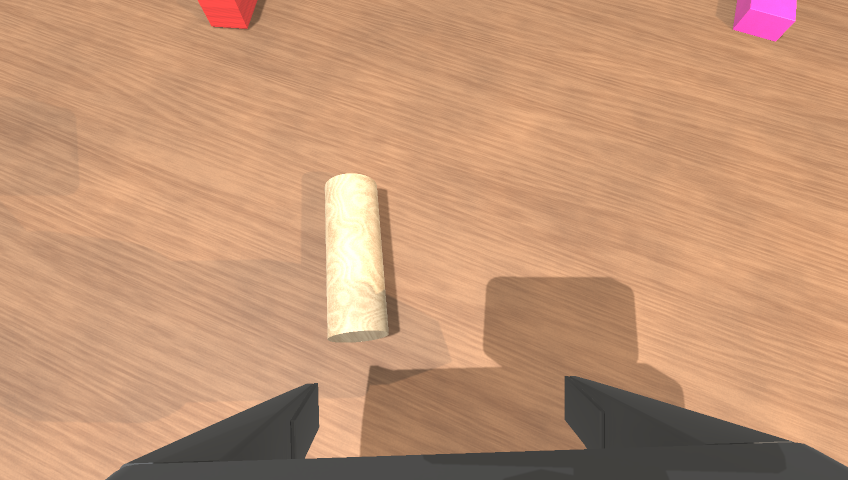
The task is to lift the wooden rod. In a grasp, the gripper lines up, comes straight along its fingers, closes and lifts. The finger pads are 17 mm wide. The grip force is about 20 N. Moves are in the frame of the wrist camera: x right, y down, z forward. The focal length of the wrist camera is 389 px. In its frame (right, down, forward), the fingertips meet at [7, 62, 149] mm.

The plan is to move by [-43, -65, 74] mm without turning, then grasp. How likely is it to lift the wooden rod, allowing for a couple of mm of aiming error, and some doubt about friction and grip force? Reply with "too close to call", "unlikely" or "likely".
likely
